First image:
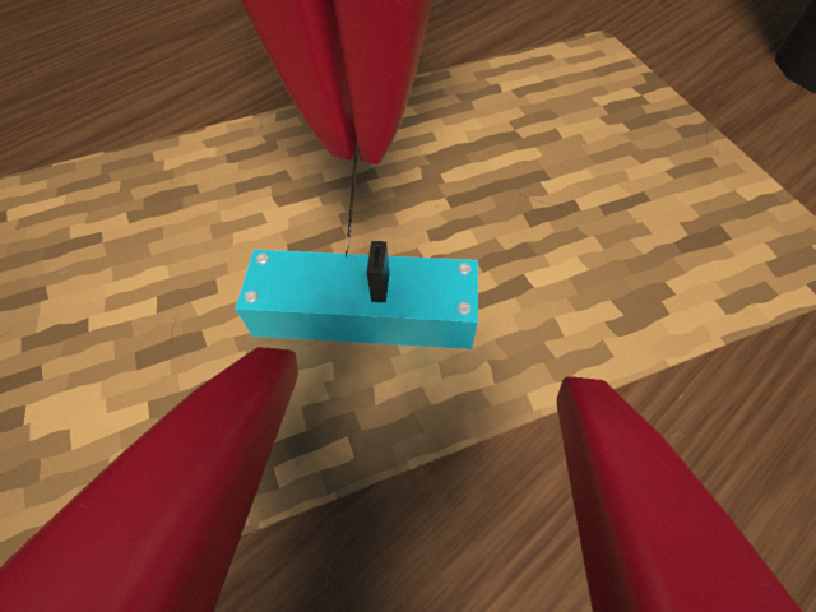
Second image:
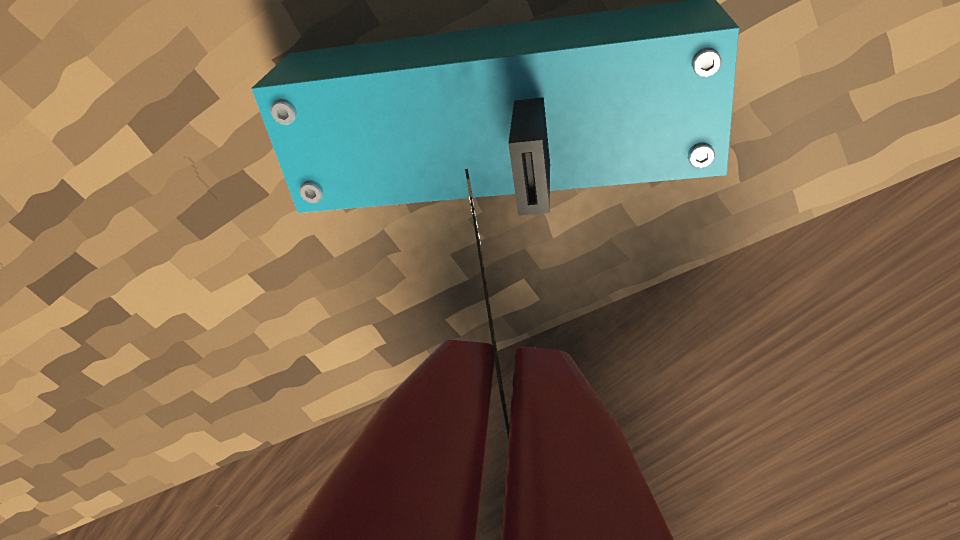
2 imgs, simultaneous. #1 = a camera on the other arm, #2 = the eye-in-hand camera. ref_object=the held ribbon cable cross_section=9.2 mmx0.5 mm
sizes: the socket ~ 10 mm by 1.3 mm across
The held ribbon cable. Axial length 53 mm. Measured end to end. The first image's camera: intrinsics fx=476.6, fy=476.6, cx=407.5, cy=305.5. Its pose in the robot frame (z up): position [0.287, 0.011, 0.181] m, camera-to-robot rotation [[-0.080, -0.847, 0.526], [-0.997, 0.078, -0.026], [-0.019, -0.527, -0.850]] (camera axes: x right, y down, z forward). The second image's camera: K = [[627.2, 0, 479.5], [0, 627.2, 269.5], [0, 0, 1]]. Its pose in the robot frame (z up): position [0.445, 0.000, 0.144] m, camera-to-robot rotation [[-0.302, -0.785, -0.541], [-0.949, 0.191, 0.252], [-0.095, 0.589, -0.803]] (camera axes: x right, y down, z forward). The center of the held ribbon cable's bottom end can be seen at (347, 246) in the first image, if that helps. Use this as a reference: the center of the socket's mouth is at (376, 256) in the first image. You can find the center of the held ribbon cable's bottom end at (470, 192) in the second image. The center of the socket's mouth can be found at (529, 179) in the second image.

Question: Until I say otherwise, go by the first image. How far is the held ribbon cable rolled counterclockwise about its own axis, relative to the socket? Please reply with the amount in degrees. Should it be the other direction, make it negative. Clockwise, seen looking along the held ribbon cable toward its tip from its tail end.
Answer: 0
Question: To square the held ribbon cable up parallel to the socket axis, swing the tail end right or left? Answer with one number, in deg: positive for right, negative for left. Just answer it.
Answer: -10
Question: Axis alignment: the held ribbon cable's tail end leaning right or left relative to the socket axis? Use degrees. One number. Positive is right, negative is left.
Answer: 10
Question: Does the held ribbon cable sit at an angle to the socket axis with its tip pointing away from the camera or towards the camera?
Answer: Away
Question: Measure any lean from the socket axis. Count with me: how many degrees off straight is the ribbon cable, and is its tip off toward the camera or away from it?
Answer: 2 degrees, away from the camera.
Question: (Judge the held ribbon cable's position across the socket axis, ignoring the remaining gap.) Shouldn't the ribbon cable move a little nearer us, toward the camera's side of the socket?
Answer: Yes
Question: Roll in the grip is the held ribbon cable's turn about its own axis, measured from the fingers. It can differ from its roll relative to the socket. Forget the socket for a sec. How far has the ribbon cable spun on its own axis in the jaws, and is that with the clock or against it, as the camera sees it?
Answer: 11 degrees against the clock
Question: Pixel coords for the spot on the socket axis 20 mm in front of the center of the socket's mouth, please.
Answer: (372, 219)
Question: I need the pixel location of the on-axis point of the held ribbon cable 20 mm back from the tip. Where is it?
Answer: (351, 208)
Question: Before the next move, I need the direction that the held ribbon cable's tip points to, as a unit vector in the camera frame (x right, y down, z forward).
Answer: [-0.16, 0.51, 0.84]
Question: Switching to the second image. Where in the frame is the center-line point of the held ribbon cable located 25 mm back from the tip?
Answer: (483, 273)
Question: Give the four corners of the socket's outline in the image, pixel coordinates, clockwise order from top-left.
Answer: (523, 154), (530, 153), (536, 203), (529, 203)
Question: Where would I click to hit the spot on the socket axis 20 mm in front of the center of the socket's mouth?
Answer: (525, 241)
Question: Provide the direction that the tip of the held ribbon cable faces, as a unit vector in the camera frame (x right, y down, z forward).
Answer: [-0.08, -0.56, 0.82]
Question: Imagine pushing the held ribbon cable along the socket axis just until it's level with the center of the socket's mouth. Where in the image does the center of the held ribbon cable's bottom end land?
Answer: (473, 181)
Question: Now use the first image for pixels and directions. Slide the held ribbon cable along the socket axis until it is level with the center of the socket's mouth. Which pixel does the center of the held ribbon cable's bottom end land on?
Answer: (349, 253)
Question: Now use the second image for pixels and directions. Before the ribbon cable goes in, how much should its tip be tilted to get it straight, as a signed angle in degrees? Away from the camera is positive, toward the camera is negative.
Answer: -3°
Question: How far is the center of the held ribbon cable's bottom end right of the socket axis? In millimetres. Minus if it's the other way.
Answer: -10.0
